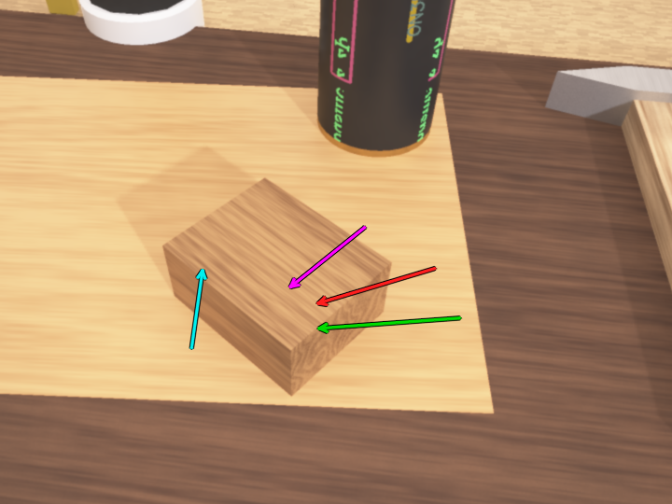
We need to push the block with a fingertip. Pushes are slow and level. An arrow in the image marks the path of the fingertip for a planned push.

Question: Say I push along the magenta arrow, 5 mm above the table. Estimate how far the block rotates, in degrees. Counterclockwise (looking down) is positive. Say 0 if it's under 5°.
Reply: 0
